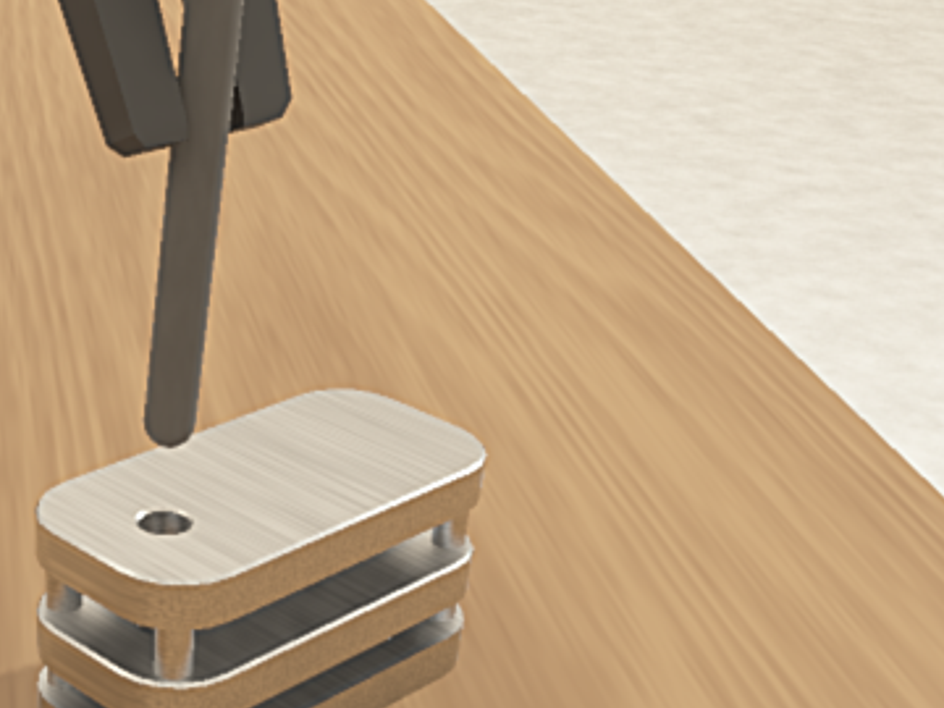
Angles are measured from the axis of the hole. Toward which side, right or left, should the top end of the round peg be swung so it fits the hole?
left

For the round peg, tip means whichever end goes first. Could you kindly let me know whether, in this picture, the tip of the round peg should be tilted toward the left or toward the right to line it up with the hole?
The tip should be tilted toward the right.

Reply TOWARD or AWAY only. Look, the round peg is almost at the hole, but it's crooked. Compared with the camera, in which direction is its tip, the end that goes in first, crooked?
TOWARD

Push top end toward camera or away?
toward

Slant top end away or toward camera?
toward
